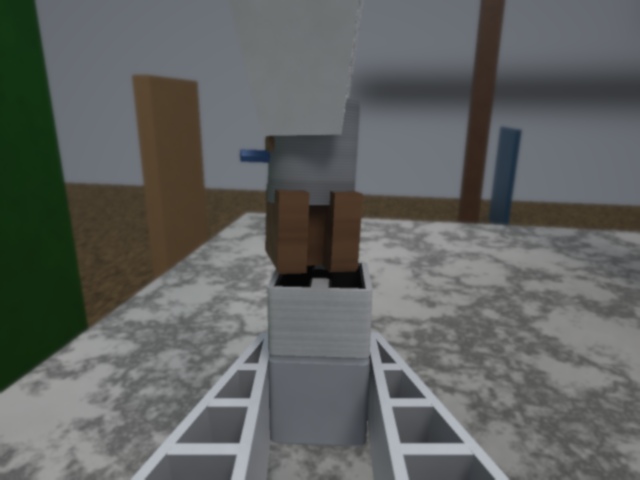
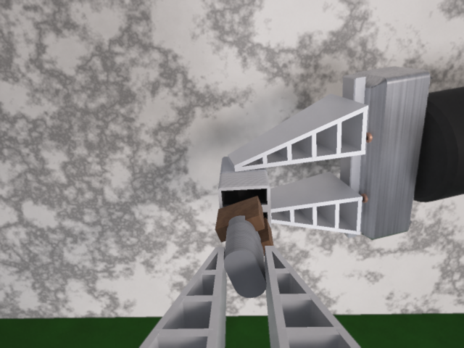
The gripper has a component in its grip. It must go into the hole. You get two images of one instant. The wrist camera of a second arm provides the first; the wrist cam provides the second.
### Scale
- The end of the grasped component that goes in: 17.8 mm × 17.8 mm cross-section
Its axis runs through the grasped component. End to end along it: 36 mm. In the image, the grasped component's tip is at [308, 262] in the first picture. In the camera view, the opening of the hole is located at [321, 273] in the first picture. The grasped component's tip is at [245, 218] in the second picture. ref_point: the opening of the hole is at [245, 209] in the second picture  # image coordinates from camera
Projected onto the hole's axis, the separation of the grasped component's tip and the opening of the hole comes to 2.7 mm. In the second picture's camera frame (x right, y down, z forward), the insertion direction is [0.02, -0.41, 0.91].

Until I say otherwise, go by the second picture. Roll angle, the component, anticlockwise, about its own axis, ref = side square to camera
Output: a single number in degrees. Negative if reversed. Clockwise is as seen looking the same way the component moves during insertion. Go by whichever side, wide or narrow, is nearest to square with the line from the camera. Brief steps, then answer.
Across its leading end, its midline runs from [227, 224] to [263, 212]
Square to the camera, that would run from [225, 218] to [264, 218]
So it's rolled about 21° anticlockwise
Answer: 21
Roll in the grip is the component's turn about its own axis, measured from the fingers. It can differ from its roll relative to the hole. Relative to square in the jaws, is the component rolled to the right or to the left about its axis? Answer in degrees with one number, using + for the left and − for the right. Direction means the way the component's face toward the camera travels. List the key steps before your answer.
Across its leading end, its midline runs from [227, 224] to [263, 212]
Square in the fingers, that would run from [225, 218] to [264, 218]
So it's rolled about 20° to the left
Answer: 20
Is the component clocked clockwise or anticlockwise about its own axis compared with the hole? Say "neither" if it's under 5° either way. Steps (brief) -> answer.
Across its leading end, its midline runs from [227, 224] to [263, 212]
Matched to the hole, that would run from [225, 219] to [264, 217]
So it's rolled about 18° anticlockwise
Answer: Anticlockwise
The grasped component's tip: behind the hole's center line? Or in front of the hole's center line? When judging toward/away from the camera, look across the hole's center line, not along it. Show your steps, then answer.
The second picture: leading end at [245, 218], hole at [245, 209]
The first picture: leading end at [308, 262], hole at [321, 273]
Let g be the gap along the axis, d the offset away from the second picture's camera, and s the offset to the right in the second picture
s ≈ -0.1 mm
In the second picture it looks 4.0 mm out along the axis: 0.51 g + 0.86 d = 4.0
In the first picture it looks 2.6 mm out along the axis: 0.95 g + 0.02 d - 0.3 s = 2.6
Solving: g = 2.6 mm, d = 3.1 mm
Answer: Behind
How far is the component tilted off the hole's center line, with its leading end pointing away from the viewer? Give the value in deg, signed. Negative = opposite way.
2
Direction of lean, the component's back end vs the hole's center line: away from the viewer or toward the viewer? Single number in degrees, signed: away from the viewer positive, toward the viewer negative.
-2
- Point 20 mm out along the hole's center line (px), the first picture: [322, 188]
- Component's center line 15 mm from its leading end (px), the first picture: [311, 198]
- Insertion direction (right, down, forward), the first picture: [-0.01, 0.97, 0.23]
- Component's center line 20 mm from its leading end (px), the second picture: [245, 245]
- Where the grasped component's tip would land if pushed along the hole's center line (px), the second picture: [245, 215]
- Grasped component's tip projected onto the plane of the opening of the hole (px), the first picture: [308, 273]
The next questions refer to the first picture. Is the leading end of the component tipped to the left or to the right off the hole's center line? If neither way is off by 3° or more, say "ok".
ok
